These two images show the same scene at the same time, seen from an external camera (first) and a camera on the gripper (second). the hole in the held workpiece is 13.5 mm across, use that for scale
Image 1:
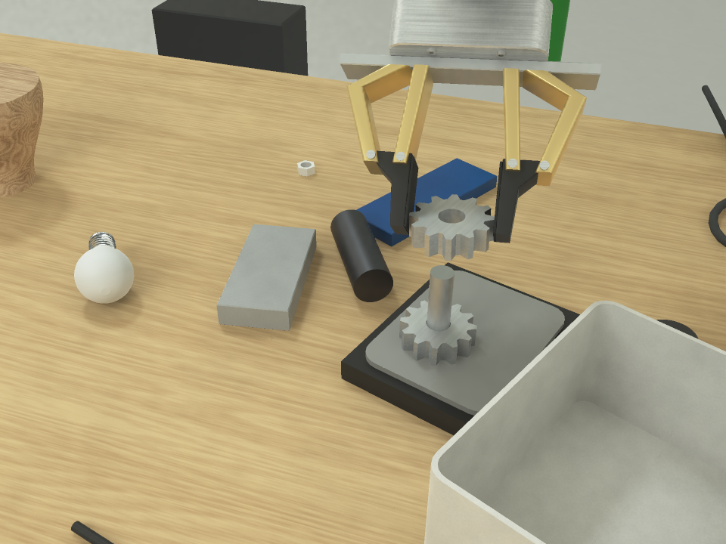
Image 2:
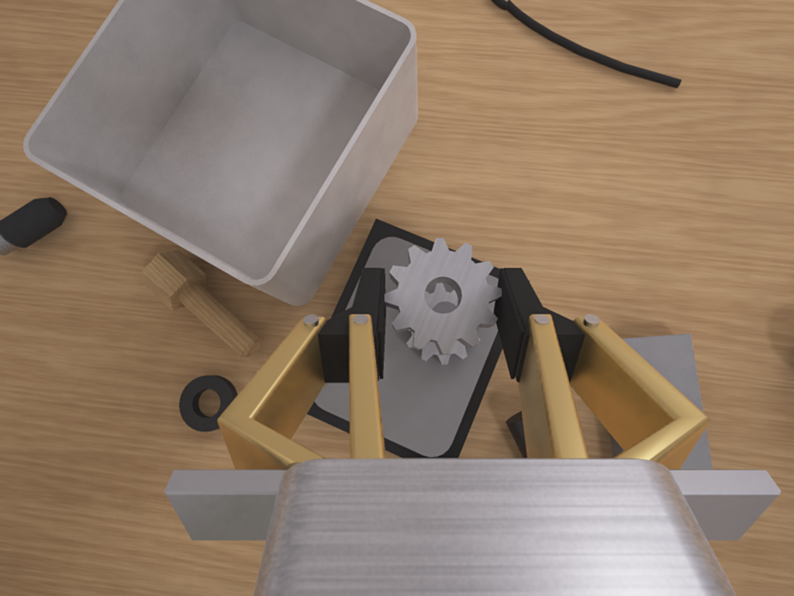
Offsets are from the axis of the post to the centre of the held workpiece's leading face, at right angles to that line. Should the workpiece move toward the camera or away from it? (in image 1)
away
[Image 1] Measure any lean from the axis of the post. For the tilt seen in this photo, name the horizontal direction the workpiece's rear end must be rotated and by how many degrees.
Right, 2.7°
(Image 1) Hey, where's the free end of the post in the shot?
(442, 272)
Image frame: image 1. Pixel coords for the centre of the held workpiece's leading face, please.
(451, 236)
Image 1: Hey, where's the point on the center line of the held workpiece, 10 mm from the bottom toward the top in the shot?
(451, 220)
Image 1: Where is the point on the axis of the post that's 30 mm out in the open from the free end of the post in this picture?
(446, 224)
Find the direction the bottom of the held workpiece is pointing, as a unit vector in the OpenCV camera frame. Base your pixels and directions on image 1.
[0.04, 0.81, 0.58]
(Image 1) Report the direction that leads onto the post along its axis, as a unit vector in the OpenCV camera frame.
[-0.01, 0.81, 0.59]
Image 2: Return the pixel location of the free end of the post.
(445, 315)
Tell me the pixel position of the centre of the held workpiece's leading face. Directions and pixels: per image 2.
(440, 300)
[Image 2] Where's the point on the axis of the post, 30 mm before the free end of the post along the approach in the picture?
(449, 306)
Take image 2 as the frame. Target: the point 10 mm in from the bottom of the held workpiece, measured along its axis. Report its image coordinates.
(442, 296)
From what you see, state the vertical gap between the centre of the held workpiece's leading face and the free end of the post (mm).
25 mm
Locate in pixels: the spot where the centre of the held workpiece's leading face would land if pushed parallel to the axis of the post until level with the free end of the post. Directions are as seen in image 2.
(438, 308)
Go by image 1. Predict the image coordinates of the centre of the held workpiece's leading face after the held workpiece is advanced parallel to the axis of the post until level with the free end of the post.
(447, 276)
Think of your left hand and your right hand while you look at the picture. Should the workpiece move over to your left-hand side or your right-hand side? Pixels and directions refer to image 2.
It should move over to the right-hand side.
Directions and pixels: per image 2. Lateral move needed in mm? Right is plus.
3 mm
